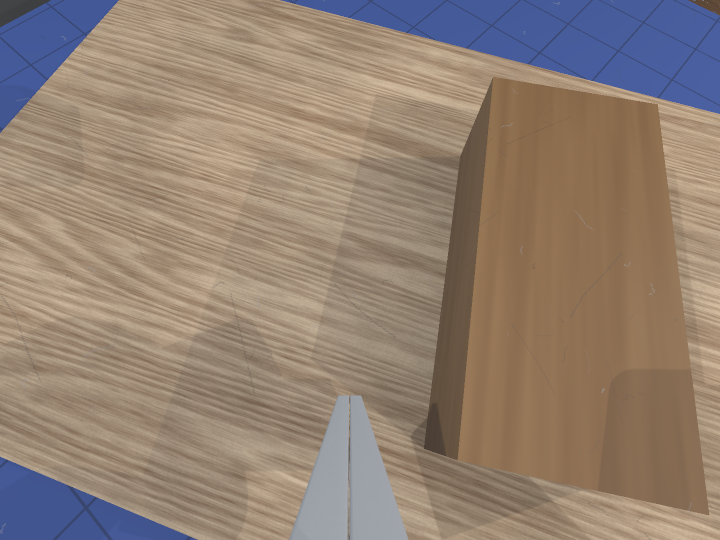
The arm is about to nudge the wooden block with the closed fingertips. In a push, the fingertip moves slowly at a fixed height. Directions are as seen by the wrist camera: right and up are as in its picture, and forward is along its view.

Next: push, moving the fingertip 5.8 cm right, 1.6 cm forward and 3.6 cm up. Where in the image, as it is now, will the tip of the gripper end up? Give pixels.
[539, 278]

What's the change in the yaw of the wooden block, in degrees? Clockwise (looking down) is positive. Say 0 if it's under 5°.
-23

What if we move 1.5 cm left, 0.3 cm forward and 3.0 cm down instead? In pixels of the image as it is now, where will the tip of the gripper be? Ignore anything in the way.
[294, 520]

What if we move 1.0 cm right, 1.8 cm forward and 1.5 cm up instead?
[381, 346]
